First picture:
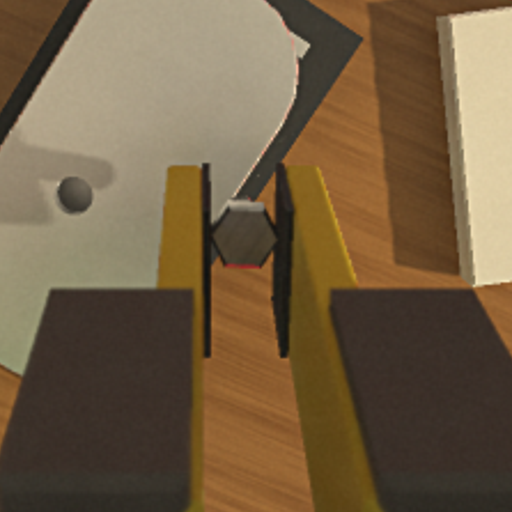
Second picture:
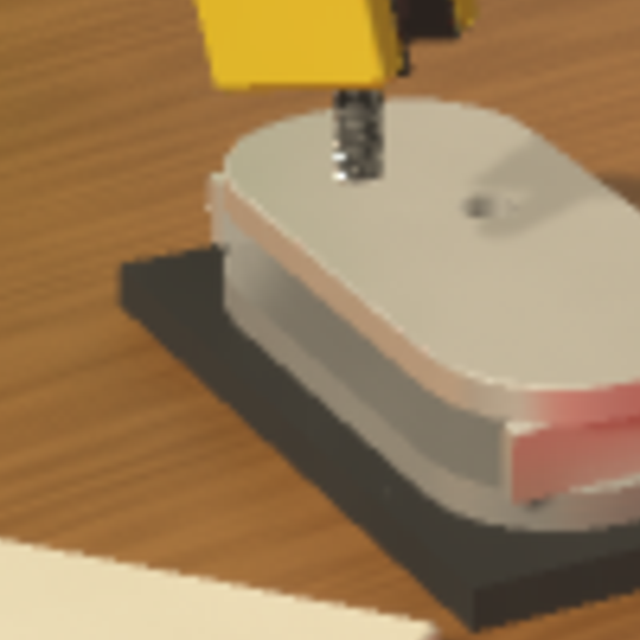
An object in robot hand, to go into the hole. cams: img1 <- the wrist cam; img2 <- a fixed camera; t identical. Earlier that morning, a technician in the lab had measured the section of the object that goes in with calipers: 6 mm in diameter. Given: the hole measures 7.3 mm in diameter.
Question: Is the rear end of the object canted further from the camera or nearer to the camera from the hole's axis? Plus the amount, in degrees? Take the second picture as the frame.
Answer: further, 1°
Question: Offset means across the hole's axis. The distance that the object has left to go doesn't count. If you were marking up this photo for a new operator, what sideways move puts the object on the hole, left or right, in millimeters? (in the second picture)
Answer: Right, 15.7 mm
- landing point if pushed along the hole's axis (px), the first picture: (237, 199)
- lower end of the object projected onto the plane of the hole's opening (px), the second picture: (358, 299)
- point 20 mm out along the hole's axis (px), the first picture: (58, 211)
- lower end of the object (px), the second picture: (358, 175)
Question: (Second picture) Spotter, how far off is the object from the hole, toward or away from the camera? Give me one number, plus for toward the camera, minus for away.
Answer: +26.6 mm
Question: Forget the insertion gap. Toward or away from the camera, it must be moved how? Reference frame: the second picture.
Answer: Away from the camera
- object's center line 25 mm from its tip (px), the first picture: (244, 237)
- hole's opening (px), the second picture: (487, 206)
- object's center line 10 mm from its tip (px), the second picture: (358, 97)
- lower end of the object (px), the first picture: (240, 212)
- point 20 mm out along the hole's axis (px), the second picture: (489, 58)
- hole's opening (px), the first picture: (73, 195)
